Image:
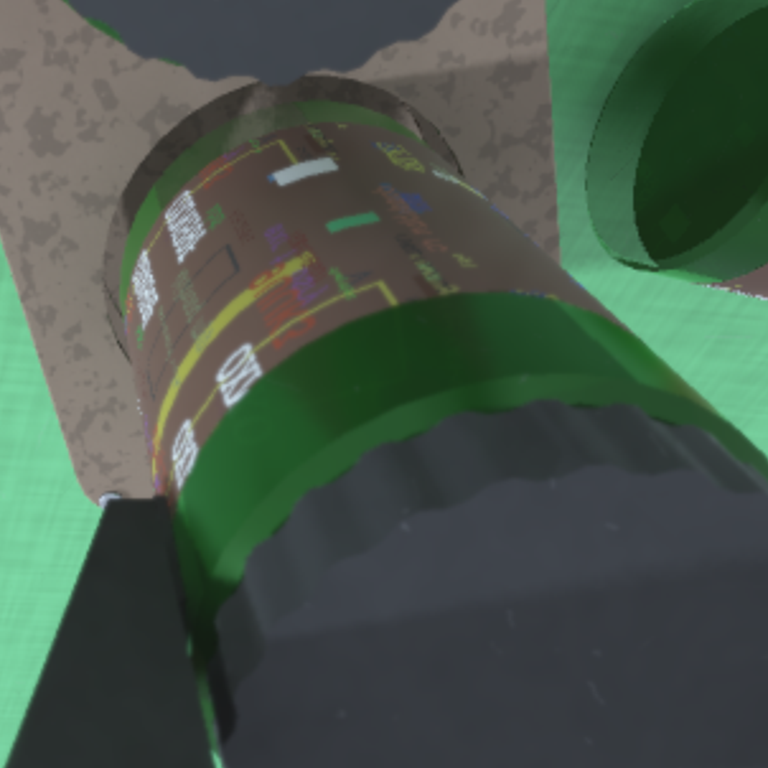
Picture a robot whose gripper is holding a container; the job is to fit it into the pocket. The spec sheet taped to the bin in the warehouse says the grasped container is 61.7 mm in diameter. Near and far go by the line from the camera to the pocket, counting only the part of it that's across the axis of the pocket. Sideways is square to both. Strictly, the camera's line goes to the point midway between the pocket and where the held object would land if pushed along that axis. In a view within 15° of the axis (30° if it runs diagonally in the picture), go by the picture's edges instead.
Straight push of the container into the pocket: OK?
Yes. It's lined up and straight, so guide it straight in.

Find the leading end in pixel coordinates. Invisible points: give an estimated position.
(290, 276)

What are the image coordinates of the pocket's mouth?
(286, 268)

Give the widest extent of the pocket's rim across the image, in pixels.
386

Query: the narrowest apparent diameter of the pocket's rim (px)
340

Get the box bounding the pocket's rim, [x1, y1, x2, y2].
[104, 75, 474, 431]

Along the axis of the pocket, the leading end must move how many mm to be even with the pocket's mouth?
3.8 mm

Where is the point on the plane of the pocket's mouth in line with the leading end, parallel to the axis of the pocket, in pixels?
(286, 269)

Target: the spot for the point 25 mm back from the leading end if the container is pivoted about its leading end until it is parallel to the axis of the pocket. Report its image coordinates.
(319, 330)
